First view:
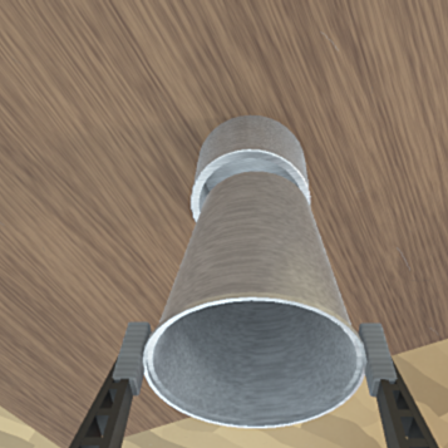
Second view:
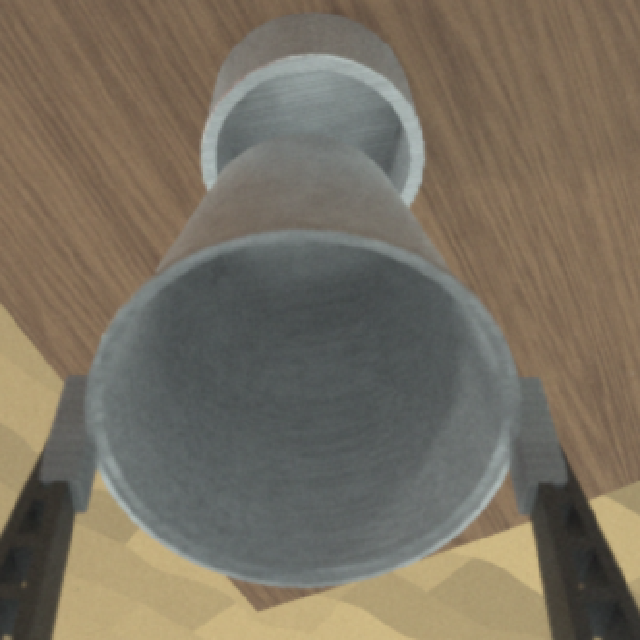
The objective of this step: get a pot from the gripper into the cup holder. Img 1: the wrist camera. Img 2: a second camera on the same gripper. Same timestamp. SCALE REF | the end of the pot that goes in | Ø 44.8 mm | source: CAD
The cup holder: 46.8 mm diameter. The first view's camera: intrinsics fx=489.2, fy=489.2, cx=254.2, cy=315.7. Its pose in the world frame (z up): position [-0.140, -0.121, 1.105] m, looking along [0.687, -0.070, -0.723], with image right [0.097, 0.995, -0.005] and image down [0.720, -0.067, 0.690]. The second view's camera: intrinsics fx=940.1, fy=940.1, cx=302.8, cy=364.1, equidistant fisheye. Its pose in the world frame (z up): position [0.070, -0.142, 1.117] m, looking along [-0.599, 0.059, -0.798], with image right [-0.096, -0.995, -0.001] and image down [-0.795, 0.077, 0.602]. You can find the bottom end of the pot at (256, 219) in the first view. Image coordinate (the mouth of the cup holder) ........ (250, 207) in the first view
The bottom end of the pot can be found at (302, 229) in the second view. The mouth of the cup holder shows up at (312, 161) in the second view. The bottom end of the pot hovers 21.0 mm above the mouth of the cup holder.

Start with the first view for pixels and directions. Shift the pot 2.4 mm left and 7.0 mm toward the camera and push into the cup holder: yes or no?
No. That move goes the wrong way. Swing the pot's tail end 4.9° toward the camera, pivoting on its tip. Shift the pot 2.4 mm left and 7.0 mm away from the camera. Then push it straight in.
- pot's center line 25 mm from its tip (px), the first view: (255, 260)
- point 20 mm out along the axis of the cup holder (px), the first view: (250, 232)
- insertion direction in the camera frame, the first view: [0.01, -0.69, 0.72]
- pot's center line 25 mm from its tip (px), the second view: (302, 279)
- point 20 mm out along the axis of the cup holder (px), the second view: (313, 199)
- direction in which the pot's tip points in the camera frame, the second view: [0.00, -0.53, 0.85]
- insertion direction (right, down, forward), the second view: [0.00, -0.60, 0.80]
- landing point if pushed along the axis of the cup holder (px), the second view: (302, 187)
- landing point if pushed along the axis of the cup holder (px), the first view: (256, 193)
